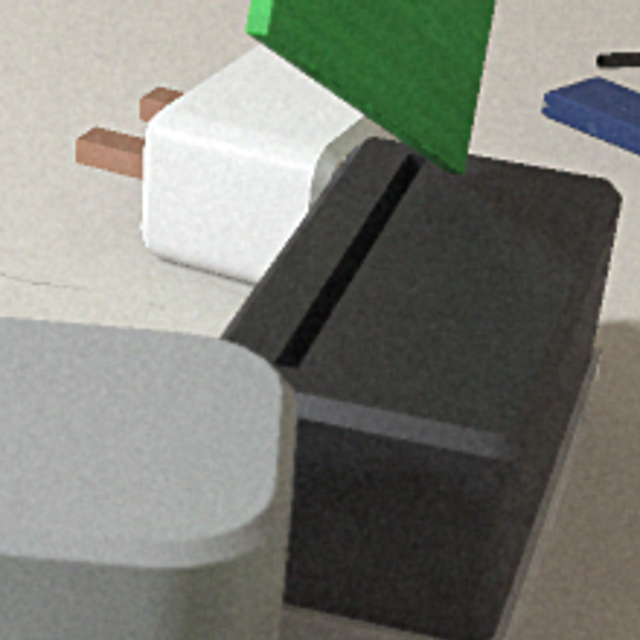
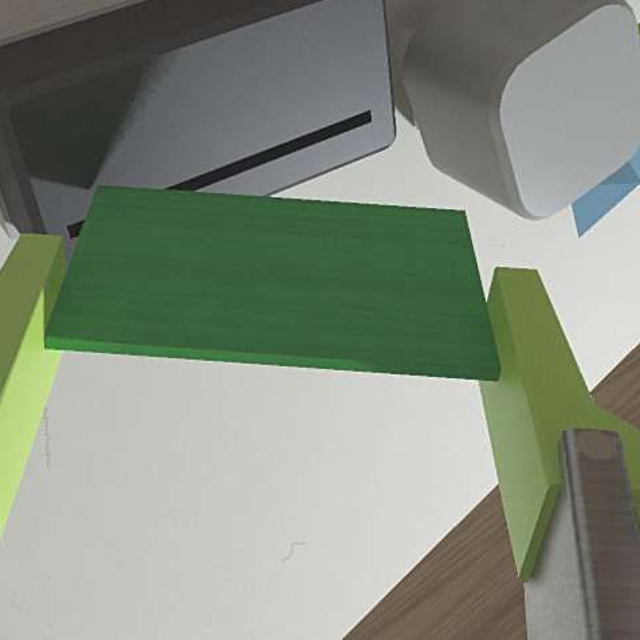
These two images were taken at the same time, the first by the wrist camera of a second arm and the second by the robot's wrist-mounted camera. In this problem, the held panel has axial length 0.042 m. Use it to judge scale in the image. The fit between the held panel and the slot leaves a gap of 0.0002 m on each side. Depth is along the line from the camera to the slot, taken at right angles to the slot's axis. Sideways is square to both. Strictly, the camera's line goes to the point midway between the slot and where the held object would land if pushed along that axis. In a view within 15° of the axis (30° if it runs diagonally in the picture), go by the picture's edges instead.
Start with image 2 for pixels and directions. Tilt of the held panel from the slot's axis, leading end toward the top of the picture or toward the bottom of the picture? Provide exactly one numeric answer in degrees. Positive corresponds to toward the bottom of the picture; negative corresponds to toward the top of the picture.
-26
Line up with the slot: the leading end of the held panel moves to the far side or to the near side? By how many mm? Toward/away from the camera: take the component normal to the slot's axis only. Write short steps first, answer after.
Image 2: leading end at (280, 202), slot at (228, 171)
Image 1: leading end at (368, 113), slot at (358, 249)
Let g be the gap along the axis, d the offset away from image 2's camera, and s the offset downward in image 2
s ≈ -1.1 mm
In image 2 it looks 10.6 mm out along the axis: 0.56 g + 0.83 d = 10.6
In image 1 it looks 15.1 mm out along the axis: 0.91 g - 0.18 d + 0.37 s = 15.1
Solving: g = 17.3 mm, d = 1.1 mm
Answer: Near side, 1.1 mm
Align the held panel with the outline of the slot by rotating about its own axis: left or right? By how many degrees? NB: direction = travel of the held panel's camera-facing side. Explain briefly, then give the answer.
Across its leading end, its midline runs from (100, 190) to (461, 215)
Matched to the slot, that would run from (105, 220) to (464, 184)
So it's rolled about 11° right
Answer: Left, 11°
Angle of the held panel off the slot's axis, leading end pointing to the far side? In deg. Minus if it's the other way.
18
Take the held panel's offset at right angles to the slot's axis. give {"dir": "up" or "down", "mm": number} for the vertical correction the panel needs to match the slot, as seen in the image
{"dir": "down", "mm": 1.1}
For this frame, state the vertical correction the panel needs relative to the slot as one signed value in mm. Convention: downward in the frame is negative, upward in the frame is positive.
-1.1 mm
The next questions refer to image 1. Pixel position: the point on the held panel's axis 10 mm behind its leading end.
(384, 24)
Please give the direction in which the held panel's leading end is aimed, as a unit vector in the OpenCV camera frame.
[-0.17, 0.98, 0.10]
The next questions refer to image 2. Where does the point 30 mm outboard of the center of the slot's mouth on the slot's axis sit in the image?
(309, 232)
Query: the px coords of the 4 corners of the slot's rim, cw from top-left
(67, 226), (370, 109), (371, 122), (71, 239)
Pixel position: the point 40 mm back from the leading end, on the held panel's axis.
(271, 350)
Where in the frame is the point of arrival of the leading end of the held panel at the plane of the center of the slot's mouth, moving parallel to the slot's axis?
(236, 169)
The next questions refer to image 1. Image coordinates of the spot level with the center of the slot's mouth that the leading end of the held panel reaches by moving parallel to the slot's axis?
(353, 254)
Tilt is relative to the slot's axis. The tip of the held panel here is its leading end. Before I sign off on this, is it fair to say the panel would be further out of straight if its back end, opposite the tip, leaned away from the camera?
Yes
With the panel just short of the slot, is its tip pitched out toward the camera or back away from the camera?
Out toward the camera
